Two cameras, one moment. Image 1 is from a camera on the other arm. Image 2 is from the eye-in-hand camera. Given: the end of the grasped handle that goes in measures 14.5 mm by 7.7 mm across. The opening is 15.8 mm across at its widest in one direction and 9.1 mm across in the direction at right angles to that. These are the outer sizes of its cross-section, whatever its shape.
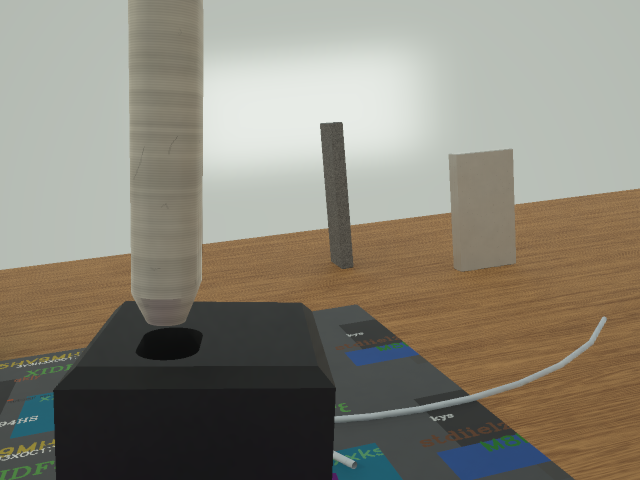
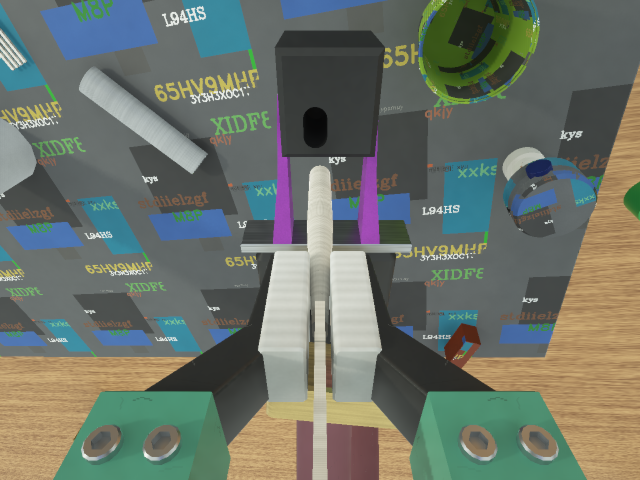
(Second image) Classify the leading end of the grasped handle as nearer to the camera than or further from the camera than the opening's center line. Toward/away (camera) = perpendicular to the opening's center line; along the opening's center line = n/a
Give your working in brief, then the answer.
The second image: leading end at (320, 178), opening at (315, 128)
The first image: leading end at (168, 316), opening at (170, 342)
Let g be the gap along the axis, d the offset away from the second image's camera, and s the offset to the right in the second image
s ≈ 2.0 mm
In the second image it looks 18.4 mm out along the axis: 0.33 g + 0.94 d - 0.02 s = 18.4
In the first image it looks 3.3 mm out along the axis: 0.95 g - 0.31 d - 0.04 s = 3.3
Solving: g = 8.9 mm, d = 16.5 mm
So: Further

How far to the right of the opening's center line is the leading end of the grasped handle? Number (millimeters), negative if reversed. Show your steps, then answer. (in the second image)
Leading end at (320, 178), opening at (315, 128)
Gap along the axis ≈ 8.9 mm
Pushed straight in, it lands at (320, 168)
Its miss has a component of 5.2 px to the right
Scale that way ≈ 2.55 px/mm
Offset = 5.2 / 2.55 = 2.0 mm
So: 2.0

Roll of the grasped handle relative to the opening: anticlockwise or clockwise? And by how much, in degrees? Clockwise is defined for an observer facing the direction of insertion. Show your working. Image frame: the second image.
Across its leading end, its midline runs from (313, 178) to (326, 178)
Matched to the opening, that would run from (313, 178) to (326, 178)
So it's rolled about 0°
So: 0 degrees

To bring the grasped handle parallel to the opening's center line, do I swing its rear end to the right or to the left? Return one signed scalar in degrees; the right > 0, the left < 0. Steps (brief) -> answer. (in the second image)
Leading end at (320, 178)
50 mm back along its center line: (320, 262)
If it were straight, that would be at (320, 262)
The difference has a component of 0.0 px to the left
At about 3.63 px/mm, that's 0.0 / 3.63 = 0.0 mm
Its rear end leans asin(0.0 / 50) = 0° that way
So: 0
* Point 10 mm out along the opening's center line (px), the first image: (170, 278)
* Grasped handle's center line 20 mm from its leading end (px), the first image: (168, 156)
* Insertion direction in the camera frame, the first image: [-0.04, 0.99, 0.16]
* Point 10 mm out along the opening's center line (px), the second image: (315, 138)
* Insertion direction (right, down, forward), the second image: [0.00, -0.60, 0.80]
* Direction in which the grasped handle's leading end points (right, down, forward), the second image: [0.00, -0.60, 0.80]
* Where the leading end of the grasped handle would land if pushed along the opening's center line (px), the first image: (168, 383)
